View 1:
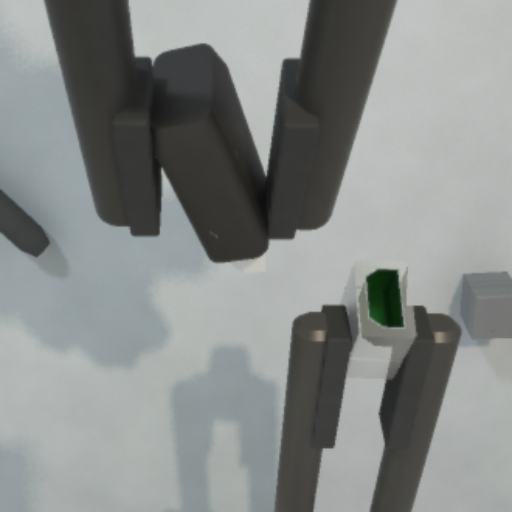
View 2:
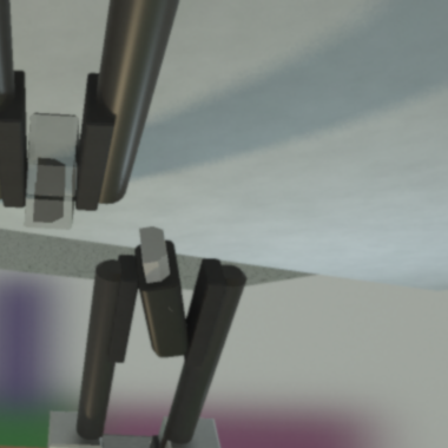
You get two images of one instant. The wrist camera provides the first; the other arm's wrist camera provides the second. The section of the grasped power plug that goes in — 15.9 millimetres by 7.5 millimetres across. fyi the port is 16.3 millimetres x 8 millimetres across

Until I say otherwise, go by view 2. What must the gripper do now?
Swing the grasped power plug's back end 17.7° to the left, pivoting on its leading end. Shift the grasped power plug 33 mm to the left and 8 mm nearer to the camera. Then guide it straight in.
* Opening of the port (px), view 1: (384, 297)
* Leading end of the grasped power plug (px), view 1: (249, 243)
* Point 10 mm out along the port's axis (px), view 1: (393, 275)
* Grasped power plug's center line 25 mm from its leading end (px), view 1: (220, 175)
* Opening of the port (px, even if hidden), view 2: (48, 202)
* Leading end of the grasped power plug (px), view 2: (152, 243)
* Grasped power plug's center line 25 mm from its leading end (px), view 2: (161, 293)
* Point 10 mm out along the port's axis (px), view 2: (46, 226)
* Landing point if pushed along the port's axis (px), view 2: (163, 203)
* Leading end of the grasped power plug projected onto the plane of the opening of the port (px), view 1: (243, 284)
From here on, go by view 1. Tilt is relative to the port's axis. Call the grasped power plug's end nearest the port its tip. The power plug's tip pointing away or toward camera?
away
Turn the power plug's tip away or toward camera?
toward
